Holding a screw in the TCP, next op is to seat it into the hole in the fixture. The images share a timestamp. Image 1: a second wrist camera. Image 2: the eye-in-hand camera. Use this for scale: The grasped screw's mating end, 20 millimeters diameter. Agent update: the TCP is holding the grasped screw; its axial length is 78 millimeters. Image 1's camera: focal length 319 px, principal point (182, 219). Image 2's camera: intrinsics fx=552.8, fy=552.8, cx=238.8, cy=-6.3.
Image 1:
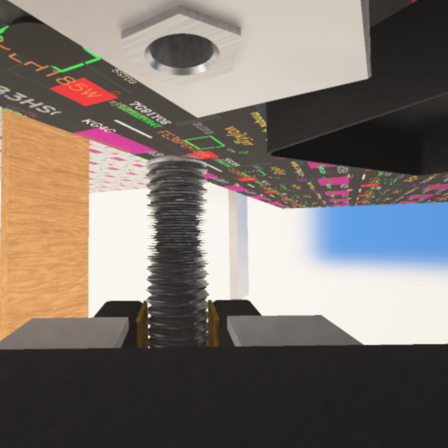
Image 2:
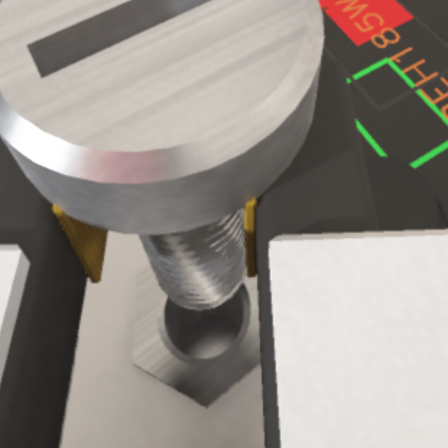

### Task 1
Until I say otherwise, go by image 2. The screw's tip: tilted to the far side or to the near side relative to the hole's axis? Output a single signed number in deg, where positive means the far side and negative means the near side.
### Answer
0

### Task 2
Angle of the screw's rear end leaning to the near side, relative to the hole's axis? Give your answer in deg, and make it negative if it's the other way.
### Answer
0

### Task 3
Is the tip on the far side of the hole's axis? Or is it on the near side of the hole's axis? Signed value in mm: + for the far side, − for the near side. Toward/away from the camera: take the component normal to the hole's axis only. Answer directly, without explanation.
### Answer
0.1

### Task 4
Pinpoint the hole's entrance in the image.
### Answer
(203, 309)

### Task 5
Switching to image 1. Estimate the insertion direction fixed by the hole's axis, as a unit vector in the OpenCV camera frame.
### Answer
[-0.01, -1.00, 0.04]

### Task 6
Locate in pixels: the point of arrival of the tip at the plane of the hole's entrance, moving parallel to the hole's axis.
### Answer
(176, 58)

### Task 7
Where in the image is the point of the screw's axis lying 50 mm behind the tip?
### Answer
(177, 322)

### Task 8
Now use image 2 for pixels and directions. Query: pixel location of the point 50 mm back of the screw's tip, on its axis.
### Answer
(176, 138)

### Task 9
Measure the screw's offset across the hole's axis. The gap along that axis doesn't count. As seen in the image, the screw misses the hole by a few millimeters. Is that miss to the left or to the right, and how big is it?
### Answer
To the right, 2.0 mm

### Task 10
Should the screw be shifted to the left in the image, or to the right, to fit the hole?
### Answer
It should be shifted to the left.

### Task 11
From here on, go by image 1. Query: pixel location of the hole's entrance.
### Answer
(182, 56)

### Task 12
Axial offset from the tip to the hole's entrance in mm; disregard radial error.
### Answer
33.7 mm

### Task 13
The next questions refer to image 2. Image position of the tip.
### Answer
(201, 259)

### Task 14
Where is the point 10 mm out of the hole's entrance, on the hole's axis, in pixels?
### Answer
(200, 297)

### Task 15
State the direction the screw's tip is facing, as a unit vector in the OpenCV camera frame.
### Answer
[0.02, 0.70, 0.72]

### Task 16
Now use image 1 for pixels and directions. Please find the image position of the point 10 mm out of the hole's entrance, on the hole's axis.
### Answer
(182, 87)

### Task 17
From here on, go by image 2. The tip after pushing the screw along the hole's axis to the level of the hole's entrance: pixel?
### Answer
(211, 306)

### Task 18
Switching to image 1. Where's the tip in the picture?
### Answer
(176, 162)
